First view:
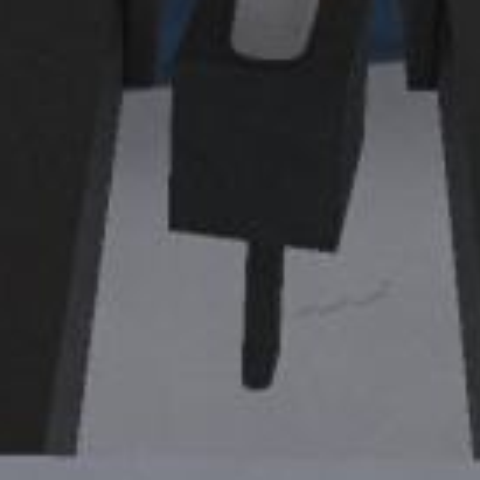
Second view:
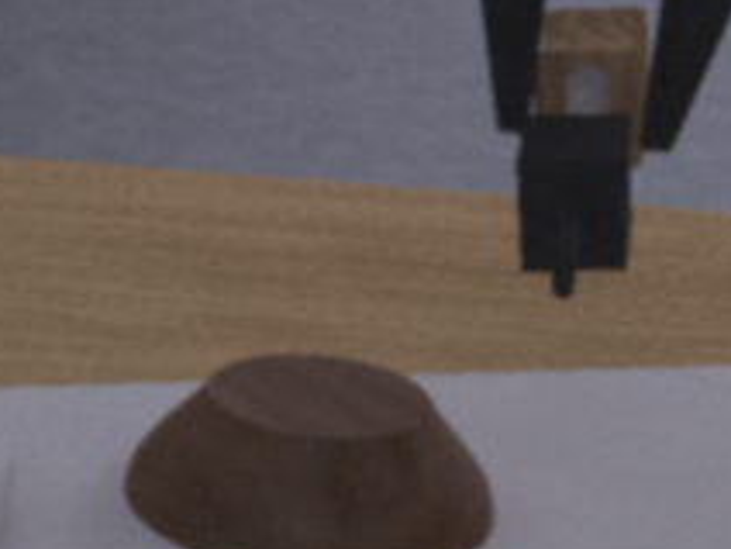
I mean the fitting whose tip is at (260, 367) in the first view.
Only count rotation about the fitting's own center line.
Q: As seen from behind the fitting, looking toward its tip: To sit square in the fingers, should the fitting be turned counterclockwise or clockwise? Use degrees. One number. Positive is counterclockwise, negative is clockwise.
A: 9.3
